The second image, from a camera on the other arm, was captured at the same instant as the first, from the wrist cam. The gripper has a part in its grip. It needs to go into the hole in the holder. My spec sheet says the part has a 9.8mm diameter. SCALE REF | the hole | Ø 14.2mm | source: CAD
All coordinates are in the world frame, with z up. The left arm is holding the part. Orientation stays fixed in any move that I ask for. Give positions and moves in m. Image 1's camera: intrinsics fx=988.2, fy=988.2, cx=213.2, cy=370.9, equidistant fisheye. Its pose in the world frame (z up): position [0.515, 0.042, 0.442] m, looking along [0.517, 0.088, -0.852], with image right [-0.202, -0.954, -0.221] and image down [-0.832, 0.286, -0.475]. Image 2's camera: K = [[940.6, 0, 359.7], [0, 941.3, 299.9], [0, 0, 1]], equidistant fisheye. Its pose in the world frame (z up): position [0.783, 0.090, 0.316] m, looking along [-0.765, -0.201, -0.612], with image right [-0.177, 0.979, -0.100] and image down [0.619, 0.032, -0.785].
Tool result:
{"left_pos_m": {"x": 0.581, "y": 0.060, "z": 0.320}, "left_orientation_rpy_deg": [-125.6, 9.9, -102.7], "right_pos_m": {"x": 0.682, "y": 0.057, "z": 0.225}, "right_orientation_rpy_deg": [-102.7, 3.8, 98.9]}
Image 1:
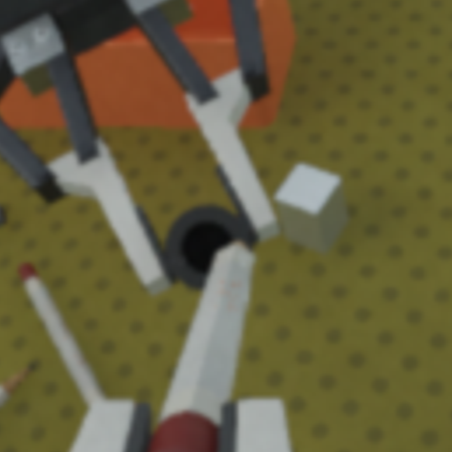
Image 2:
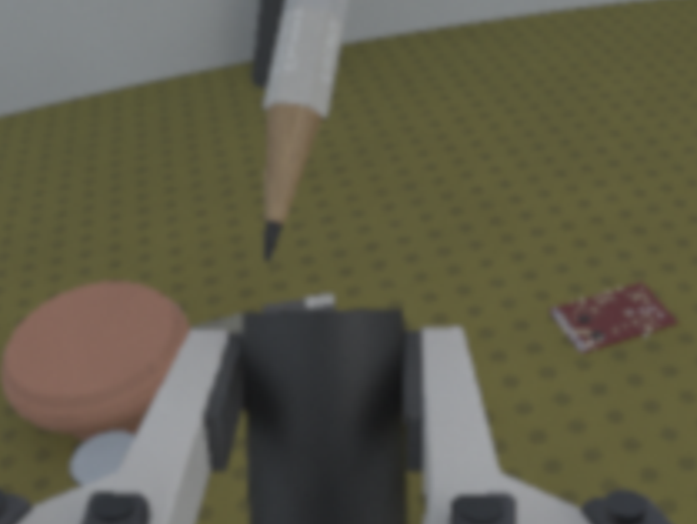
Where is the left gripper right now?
{"x": 0.581, "y": 0.060, "z": 0.320}
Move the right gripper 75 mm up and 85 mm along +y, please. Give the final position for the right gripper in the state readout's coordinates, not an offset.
{"x": 0.682, "y": 0.142, "z": 0.300}
